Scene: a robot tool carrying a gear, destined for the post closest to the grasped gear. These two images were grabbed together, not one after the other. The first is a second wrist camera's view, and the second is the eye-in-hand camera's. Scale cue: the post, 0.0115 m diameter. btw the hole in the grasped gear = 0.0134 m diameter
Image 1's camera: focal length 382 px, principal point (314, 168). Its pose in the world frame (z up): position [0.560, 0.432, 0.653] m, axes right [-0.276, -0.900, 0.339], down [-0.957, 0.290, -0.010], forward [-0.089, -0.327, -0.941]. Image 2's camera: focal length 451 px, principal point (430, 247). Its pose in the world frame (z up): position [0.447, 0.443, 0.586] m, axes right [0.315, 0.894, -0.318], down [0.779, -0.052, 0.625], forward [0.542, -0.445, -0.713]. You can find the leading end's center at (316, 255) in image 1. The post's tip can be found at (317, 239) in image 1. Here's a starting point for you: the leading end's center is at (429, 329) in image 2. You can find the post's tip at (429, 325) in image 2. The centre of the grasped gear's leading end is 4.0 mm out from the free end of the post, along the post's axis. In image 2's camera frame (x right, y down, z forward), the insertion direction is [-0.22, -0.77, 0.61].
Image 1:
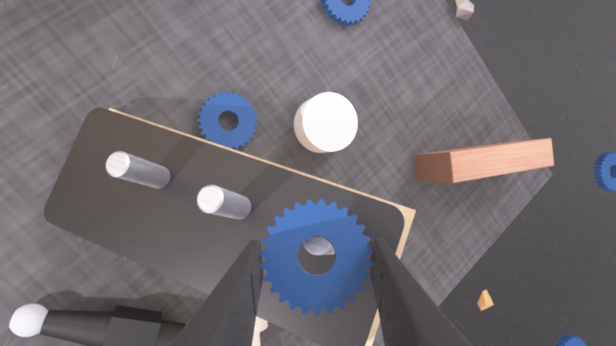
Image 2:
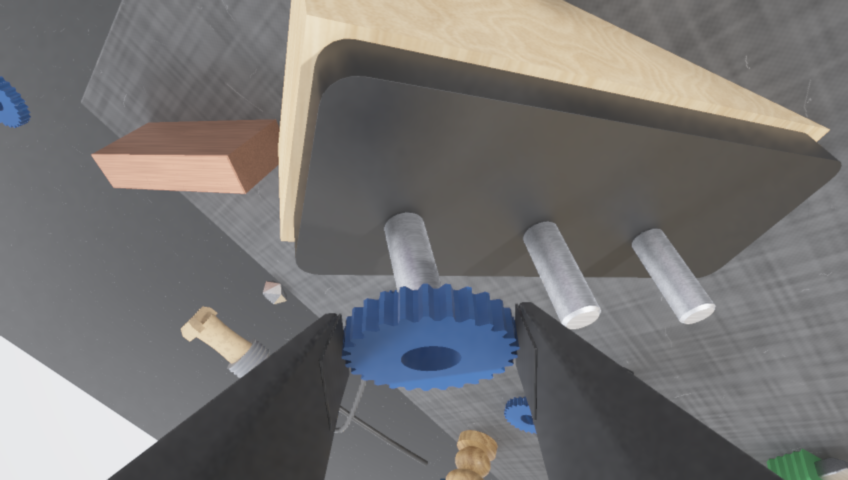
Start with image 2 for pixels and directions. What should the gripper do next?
Tilt the gear's tail end 11° right, pivoting on its leading end. Shift the gear 5.9 mm farther from the camera. Then guide it straight on.
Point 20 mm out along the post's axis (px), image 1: (305, 237)
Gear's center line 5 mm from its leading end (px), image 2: (430, 349)
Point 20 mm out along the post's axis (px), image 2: (448, 405)
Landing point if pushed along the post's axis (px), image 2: (426, 314)
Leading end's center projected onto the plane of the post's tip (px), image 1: (318, 255)
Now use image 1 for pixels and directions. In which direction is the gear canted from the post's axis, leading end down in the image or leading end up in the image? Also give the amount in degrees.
0°
